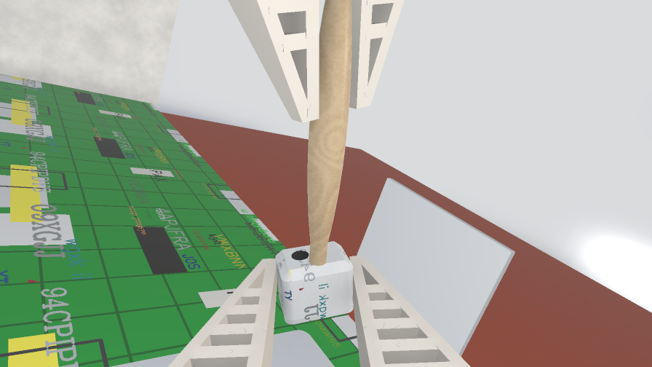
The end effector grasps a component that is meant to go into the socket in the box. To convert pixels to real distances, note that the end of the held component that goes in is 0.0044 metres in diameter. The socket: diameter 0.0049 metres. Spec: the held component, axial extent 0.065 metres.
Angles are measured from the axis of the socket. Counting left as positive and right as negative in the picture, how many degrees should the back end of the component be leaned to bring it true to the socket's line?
7°

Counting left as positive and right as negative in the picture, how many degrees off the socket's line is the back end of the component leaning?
-7°

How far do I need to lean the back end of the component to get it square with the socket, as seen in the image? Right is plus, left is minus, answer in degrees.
-7°

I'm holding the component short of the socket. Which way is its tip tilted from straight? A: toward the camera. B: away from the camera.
A

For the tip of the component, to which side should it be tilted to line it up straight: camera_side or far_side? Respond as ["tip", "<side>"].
["tip", "far_side"]

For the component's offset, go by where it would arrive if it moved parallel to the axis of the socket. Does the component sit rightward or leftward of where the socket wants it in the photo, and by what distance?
Rightward, 4.5 mm

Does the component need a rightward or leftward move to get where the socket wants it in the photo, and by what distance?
Leftward, 4.5 mm

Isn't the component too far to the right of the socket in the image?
Yes

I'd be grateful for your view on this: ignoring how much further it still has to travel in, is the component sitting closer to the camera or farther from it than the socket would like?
closer
